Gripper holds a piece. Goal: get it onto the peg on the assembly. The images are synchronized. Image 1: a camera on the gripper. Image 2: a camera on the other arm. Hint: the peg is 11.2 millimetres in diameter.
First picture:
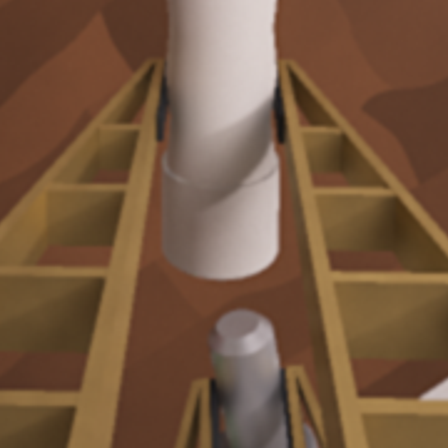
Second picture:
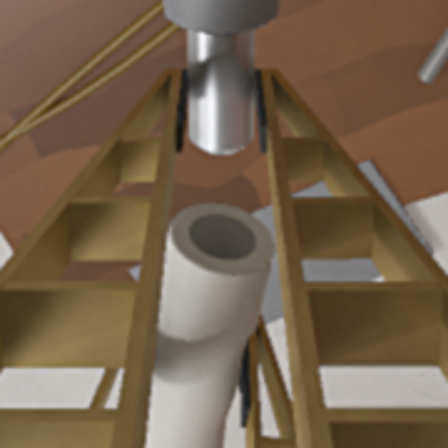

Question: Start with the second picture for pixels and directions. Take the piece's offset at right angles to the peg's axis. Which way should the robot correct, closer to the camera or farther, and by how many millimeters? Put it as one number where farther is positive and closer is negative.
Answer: +3 mm
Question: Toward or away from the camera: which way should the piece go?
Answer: Away from the camera
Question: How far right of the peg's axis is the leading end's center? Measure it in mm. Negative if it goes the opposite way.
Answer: 0
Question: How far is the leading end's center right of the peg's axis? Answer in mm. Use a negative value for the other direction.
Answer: 0
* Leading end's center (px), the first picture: (219, 246)
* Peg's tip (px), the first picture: (237, 323)
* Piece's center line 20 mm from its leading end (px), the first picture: (220, 131)
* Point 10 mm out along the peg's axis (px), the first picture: (227, 271)
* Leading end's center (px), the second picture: (222, 236)
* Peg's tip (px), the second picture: (221, 142)
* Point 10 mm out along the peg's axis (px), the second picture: (221, 192)
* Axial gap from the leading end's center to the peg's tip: 17 mm
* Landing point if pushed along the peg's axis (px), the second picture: (222, 153)
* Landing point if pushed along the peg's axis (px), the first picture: (237, 336)
